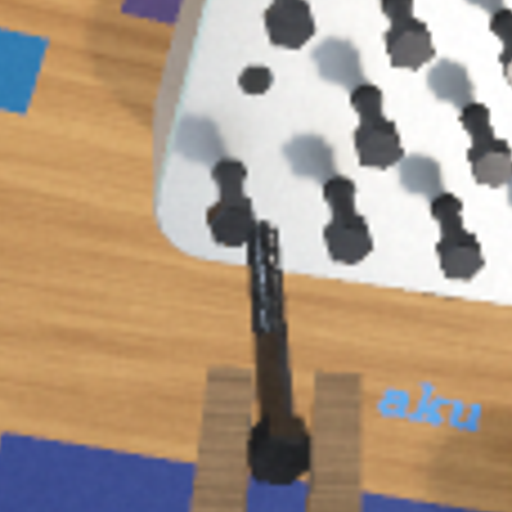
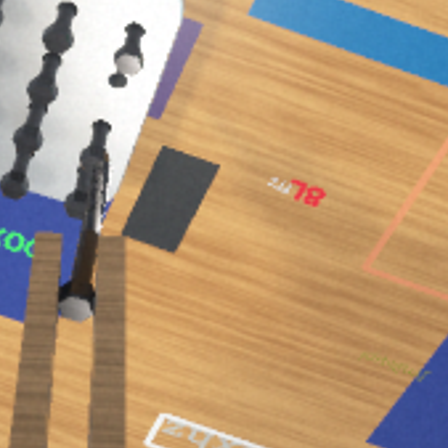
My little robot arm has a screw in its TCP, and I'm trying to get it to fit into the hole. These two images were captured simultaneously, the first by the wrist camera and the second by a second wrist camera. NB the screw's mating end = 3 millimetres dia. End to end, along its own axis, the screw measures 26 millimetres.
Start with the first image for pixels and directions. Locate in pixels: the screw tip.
(262, 233)
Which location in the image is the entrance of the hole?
(255, 79)
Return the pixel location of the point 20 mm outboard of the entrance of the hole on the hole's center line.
(268, 193)
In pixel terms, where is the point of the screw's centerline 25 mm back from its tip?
(279, 450)
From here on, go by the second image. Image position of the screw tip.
(103, 167)
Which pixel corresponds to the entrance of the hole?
(117, 80)
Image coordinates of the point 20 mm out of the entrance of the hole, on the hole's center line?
(101, 160)
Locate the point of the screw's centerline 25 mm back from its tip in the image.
(76, 301)
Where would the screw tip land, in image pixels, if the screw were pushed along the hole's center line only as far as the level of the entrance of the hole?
(122, 72)
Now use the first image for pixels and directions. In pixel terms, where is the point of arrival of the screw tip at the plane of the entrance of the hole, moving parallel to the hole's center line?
(248, 95)
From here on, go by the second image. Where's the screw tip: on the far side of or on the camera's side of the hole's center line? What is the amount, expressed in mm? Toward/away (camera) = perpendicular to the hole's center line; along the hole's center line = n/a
camera's side, 2.0 mm
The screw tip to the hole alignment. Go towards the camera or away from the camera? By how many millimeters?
away, 2.0 mm
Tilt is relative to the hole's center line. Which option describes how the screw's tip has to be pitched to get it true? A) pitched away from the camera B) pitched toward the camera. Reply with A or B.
B
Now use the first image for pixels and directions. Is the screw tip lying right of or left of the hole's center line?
left
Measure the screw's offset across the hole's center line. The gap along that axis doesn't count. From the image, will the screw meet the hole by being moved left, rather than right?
No
